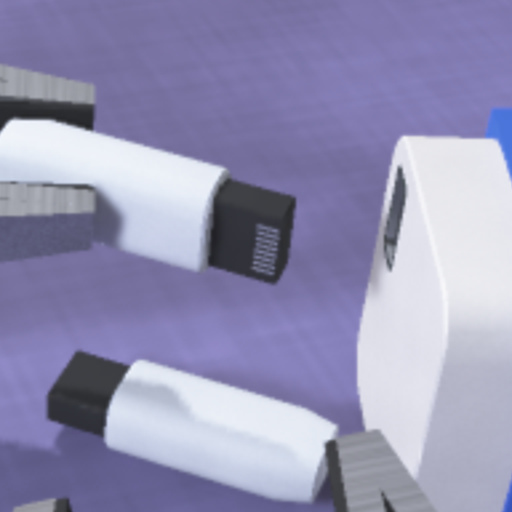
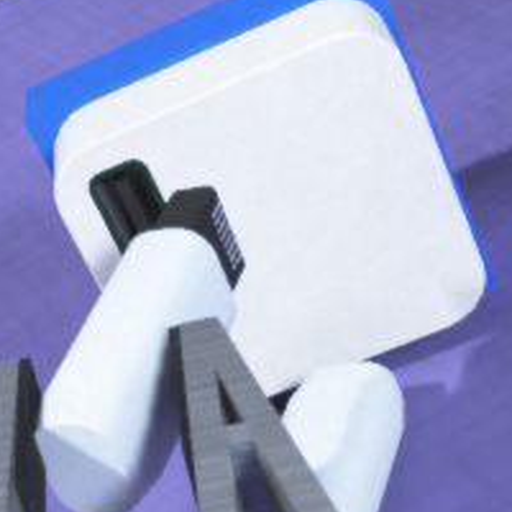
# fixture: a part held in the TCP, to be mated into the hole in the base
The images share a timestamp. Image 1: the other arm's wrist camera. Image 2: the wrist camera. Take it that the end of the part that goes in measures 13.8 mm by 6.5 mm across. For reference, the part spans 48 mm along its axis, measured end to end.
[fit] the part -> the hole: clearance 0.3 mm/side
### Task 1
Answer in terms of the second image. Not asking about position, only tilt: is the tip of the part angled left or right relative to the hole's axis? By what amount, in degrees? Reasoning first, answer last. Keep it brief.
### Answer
Tip at (209, 229)
30 mm back along its center line: (136, 370)
If it were straight, that would be at (229, 344)
The difference has a component of 95.9 px left
At about 8.42 px/mm, that's 95.9 / 8.42 = 11.4 mm
Its back end leans asin(11.4 / 30) = 22° that way, so its tip points right
Final answer: 22° right

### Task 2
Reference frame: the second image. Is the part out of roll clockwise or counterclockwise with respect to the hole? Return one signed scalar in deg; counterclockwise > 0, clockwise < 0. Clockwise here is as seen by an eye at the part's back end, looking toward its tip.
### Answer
-3

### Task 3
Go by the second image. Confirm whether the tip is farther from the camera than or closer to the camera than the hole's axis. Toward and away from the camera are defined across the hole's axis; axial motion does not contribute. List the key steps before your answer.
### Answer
The second image: tip at (209, 229), hole at (135, 213)
The first image: tip at (286, 241), hole at (395, 218)
Let g be the gap along the axis, d the offset away from the second image's camera, and s the offset to the right in the second image
s ≈ 9.9 mm
In the second image it looks 3.0 mm out along the axis: 0.44 g + 0.9 d - 0.04 s = 3.0
In the first image it looks 16.5 mm out along the axis: 0.98 g + 0.16 d - 0.12 s = 16.5
Solving: g = 18.9 mm, d = -5.5 mm
Final answer: closer

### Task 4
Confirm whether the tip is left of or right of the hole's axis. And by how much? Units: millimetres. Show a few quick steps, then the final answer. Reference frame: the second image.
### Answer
Tip at (209, 229), hole at (135, 213)
Gap along the axis ≈ 19.0 mm
Pushed straight in, it lands at (198, 169)
Its miss has a component of 68.5 px right
Scale that way ≈ 6.92 px/mm
Offset = 68.5 / 6.92 = 9.9 mm
Final answer: 9.9 mm right

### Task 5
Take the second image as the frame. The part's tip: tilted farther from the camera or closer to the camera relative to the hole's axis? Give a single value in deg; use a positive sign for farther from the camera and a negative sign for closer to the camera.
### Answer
-7

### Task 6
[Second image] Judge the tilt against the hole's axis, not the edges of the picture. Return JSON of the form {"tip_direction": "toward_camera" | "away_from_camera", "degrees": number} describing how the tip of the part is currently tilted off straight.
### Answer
{"tip_direction": "toward_camera", "degrees": 7}

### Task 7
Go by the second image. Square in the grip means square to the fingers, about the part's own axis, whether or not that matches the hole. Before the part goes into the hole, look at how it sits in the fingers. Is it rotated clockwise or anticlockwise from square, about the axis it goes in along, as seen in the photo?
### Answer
It's rotated anticlockwise from square.

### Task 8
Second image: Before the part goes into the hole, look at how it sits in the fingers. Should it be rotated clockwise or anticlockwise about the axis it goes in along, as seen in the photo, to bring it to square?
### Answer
It should be rotated clockwise.
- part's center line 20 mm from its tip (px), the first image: (166, 208)
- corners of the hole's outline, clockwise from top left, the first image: (399, 168), (405, 193), (390, 267), (385, 242)
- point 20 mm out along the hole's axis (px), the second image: (141, 279)
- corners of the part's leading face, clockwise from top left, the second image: (169, 190), (214, 182), (248, 268), (204, 273)
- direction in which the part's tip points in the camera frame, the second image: [0.38, -0.63, 0.68]
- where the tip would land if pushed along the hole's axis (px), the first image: (406, 246)

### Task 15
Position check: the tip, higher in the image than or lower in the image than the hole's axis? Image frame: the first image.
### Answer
lower
